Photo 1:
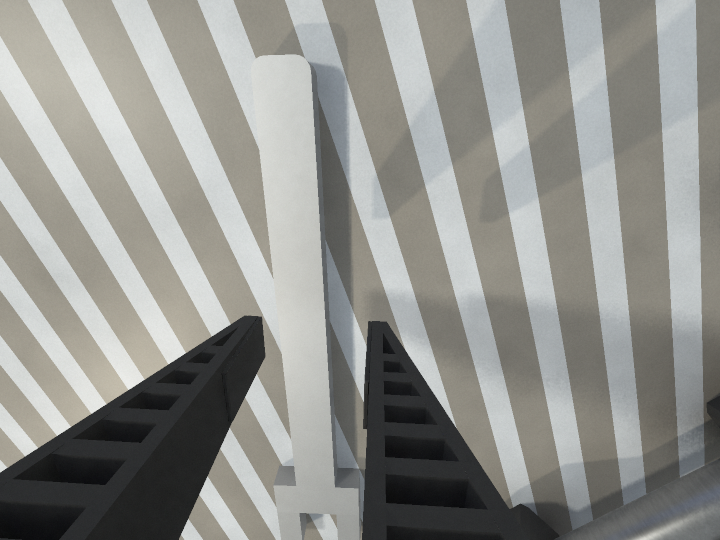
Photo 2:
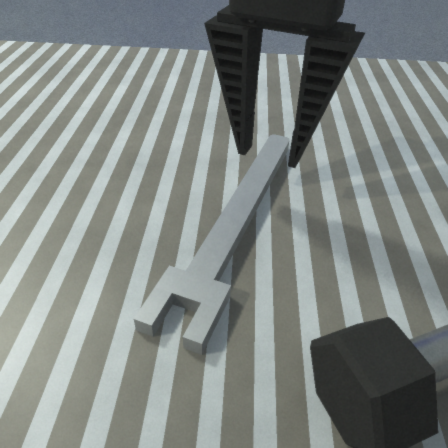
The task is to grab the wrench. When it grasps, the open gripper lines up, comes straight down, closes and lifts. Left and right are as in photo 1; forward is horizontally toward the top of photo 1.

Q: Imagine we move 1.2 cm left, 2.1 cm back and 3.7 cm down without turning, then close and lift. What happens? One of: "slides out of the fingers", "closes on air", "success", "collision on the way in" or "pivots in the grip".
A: success

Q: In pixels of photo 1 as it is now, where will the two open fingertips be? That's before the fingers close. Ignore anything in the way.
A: [267, 332] and [343, 335]

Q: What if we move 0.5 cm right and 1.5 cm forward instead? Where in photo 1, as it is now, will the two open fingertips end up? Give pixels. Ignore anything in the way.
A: [274, 295] and [383, 300]
